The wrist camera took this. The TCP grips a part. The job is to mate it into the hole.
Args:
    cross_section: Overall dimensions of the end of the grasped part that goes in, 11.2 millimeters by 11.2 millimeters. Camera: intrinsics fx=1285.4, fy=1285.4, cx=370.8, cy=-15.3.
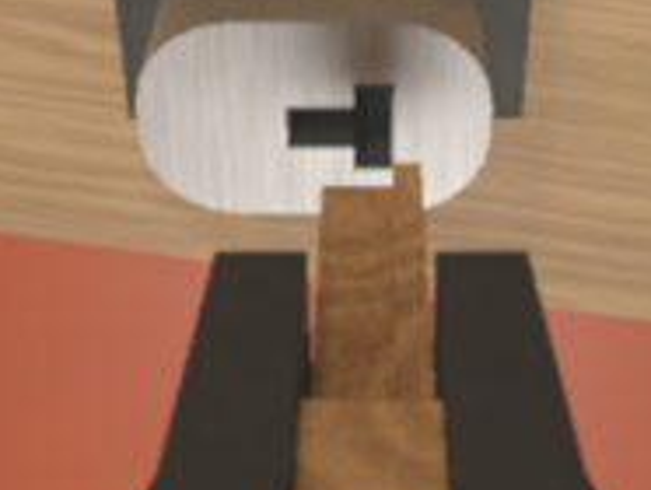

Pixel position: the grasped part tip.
[371, 199]

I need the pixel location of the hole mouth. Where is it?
[340, 127]

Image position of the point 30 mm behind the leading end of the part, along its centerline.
[371, 410]

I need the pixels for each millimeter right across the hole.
8.5

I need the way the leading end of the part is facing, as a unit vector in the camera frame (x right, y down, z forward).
[0.00, -0.51, 0.86]

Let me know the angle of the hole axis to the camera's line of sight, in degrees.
37 deg

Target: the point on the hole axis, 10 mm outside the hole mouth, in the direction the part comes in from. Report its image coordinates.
[338, 182]

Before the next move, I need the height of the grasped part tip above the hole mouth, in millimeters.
9.1 mm

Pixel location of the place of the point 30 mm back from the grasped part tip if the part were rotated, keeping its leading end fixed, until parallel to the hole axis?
[371, 410]

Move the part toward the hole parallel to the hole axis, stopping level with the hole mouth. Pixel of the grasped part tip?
[371, 149]

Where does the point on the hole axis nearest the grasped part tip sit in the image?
[338, 177]

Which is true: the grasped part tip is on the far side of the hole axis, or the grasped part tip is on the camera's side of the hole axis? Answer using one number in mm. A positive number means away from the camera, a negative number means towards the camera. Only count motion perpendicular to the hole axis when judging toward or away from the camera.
3.1

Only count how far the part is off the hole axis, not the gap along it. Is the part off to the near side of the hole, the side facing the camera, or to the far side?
far
